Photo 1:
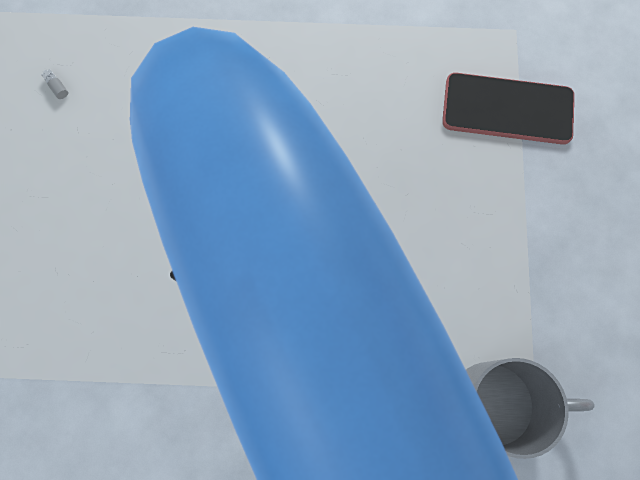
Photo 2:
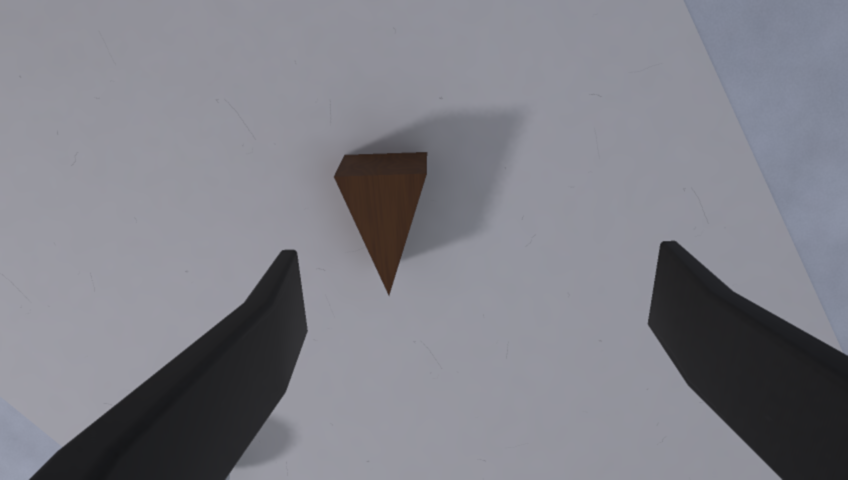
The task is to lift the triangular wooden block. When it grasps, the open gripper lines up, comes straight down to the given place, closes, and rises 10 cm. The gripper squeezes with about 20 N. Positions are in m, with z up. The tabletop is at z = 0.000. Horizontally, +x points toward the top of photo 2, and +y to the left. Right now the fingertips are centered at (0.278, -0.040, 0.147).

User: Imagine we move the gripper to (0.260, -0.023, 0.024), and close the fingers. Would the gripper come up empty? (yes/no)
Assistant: no
